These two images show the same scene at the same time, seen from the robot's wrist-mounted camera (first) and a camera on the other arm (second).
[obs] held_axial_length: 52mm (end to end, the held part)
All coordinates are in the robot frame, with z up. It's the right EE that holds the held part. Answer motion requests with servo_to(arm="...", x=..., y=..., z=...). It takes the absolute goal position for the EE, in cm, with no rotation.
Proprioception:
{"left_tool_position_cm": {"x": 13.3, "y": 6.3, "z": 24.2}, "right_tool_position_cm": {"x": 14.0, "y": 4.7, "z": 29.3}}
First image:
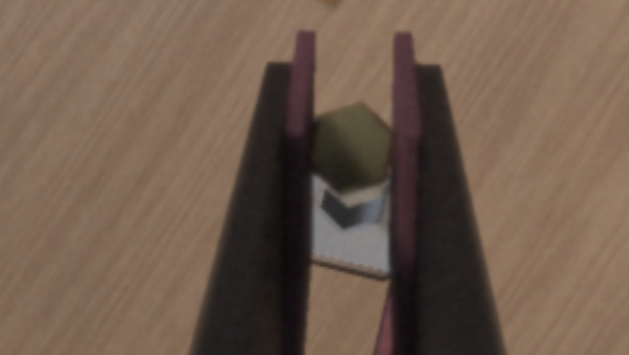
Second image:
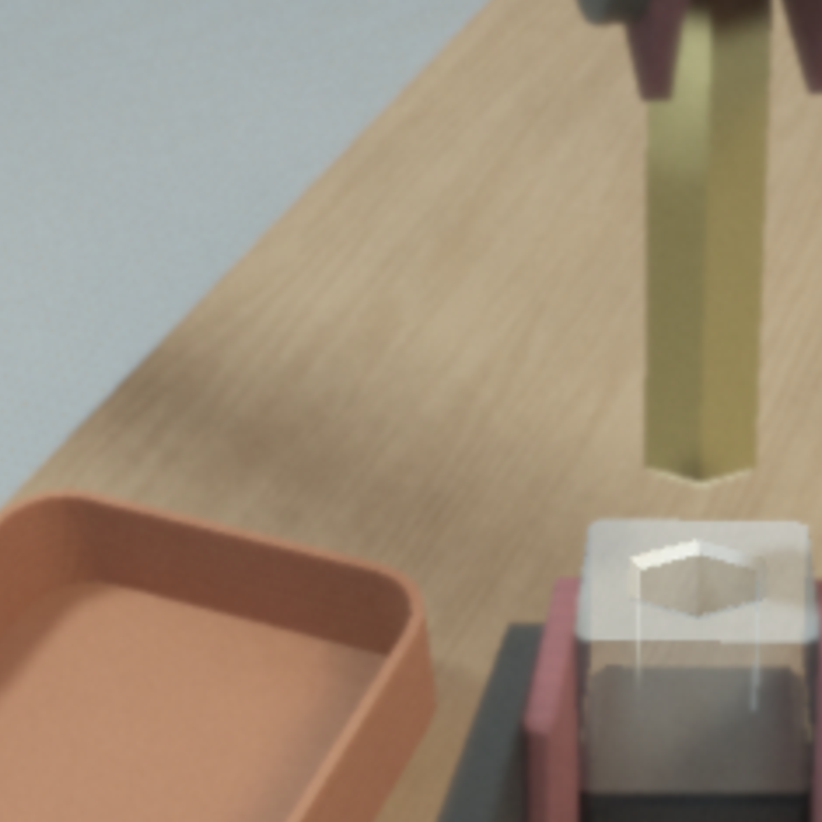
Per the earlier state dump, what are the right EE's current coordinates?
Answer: {"x": 14.0, "y": 4.7, "z": 29.3}
